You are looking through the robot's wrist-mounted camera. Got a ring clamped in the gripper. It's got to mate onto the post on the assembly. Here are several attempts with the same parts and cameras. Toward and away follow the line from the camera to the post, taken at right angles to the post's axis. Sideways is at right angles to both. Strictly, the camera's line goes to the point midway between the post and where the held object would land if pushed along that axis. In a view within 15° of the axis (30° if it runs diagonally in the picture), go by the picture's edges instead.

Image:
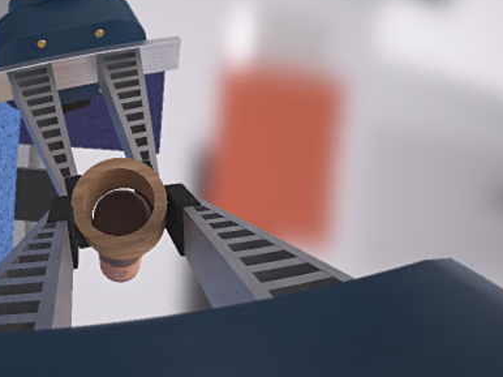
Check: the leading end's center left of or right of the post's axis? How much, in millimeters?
Right, 0.4 mm
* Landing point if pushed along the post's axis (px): (123, 219)
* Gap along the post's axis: 1.9 mm

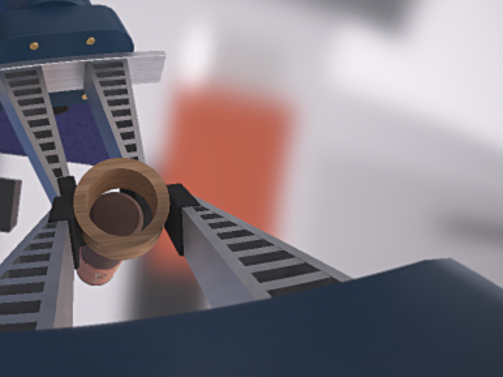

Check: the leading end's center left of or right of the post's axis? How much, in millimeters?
Right, 1.9 mm
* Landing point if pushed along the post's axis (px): (118, 224)
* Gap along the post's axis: 7.5 mm

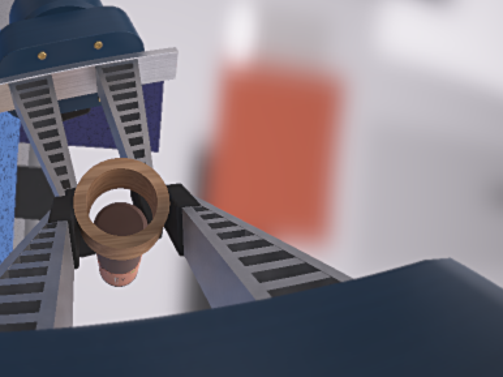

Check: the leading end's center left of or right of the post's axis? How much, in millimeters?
0.0 mm
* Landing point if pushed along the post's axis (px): (120, 226)
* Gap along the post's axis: 11.1 mm

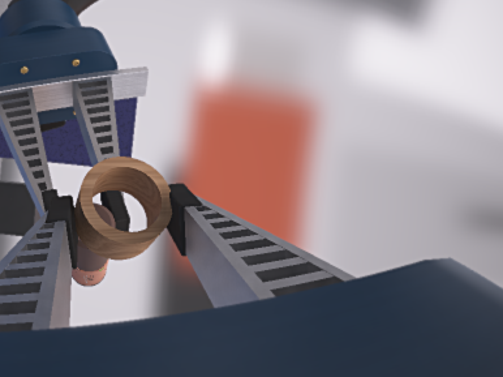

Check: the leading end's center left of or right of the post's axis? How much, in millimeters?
Right, 10.3 mm
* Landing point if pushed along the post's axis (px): (110, 242)
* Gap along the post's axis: 30.8 mm
